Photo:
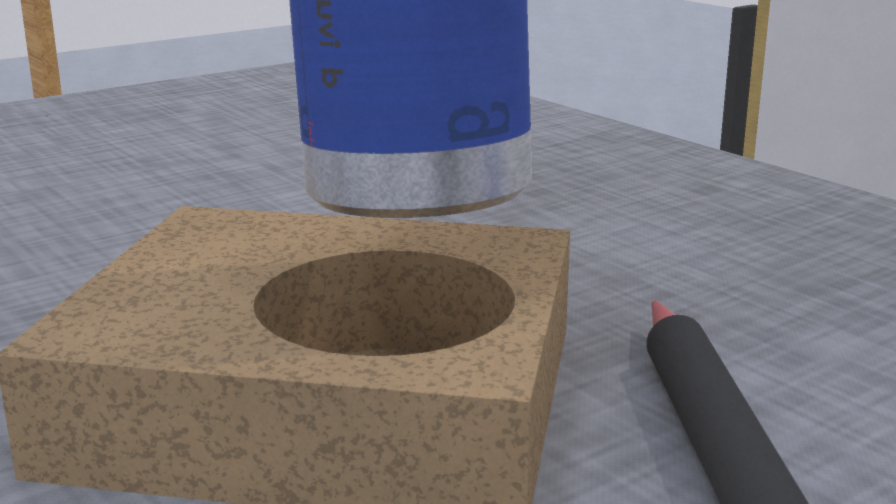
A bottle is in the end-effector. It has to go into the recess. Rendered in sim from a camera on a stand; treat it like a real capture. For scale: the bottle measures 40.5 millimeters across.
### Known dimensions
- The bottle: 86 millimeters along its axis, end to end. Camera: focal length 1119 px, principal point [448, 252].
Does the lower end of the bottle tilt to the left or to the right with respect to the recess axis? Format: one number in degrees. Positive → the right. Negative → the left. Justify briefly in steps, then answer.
Lower end at [419, 192]
30 mm back along its center line: [410, 23]
If it were straight, that would be at [417, 25]
The difference has a component of 7.6 px to the left
At about 5.83 px/mm, that's 7.6 / 5.83 = 1.3 mm
Its rear end leans asin(1.3 / 30) = 2° that way, so its lower end points to the right
=> +2

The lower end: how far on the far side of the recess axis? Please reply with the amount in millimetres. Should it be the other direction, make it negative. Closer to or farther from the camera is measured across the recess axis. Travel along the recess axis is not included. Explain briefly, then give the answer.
Lower end at [419, 192], recess at [385, 297]
Gap along the axis ≈ 19.2 mm
Pushed straight in, it lands at [420, 290]
Its miss has a component of 6.5 px further from the camera
Scale that way ≈ 2.15 px/mm
Offset = 6.5 / 2.15 = 3.0 mm
=> +3.0

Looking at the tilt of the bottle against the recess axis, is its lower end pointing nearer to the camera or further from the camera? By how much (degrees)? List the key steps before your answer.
Lower end at [419, 192]
30 mm back along its center line: [410, 23]
If it were straight, that would be at [417, 25]
The difference has a component of 2.8 px further from the camera
At about 1.01 px/mm, that's 2.8 / 1.01 = 2.8 mm
Its rear end leans asin(2.8 / 30) = 5° that way, so its lower end points nearer to the camera
=> Nearer, 5°

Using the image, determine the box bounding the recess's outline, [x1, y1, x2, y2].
[253, 250, 514, 355]

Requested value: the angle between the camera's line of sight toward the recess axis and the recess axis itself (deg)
66°

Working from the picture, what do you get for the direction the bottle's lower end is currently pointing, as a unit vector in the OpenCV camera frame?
[0.05, 0.96, 0.28]
